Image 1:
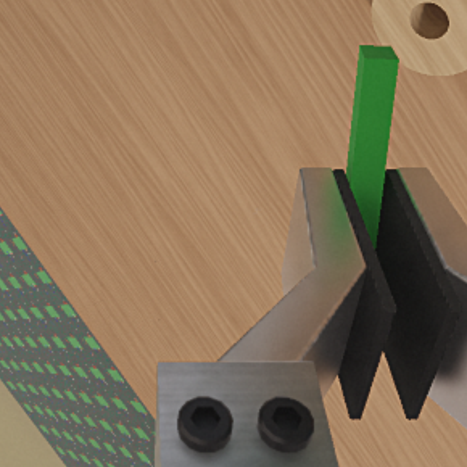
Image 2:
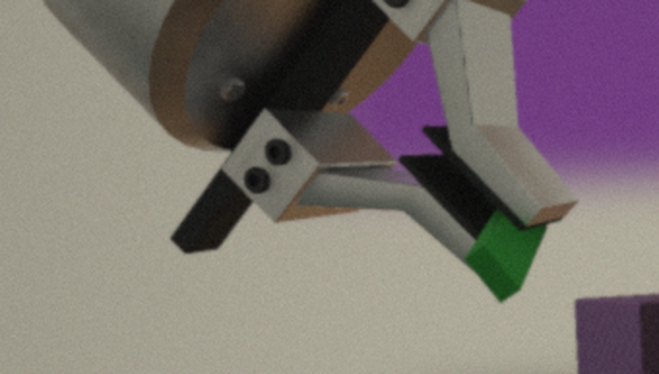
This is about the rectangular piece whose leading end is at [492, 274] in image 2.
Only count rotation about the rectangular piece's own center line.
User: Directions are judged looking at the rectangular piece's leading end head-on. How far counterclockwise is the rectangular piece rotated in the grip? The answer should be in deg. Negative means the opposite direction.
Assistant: -13
